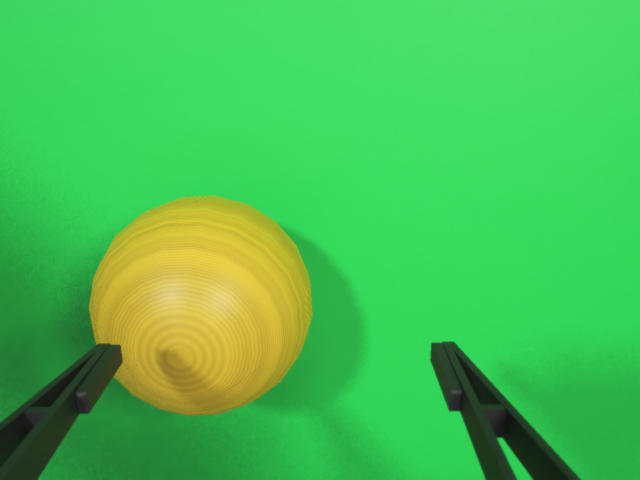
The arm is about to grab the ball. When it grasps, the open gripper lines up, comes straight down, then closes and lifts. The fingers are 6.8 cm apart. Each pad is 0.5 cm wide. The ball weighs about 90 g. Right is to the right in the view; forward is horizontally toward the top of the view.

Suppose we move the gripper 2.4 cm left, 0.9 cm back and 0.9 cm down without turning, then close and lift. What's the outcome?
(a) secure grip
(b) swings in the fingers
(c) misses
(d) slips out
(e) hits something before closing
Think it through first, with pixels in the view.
Open fingertips: (38, 367) and (319, 365)
Their height above the table: 7.2 cm
Way in: clear.
Between the pads: nothing. They close 0.6 cm short of it.
Answer: c

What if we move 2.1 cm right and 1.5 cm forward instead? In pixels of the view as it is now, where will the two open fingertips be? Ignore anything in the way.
(213, 288) and (533, 286)

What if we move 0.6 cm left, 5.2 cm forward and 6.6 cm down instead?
(157, 93) and (380, 92)

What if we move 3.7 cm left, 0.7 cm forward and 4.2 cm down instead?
(41, 257) and (277, 255)

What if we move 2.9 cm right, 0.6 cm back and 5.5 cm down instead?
(275, 282) and (488, 281)
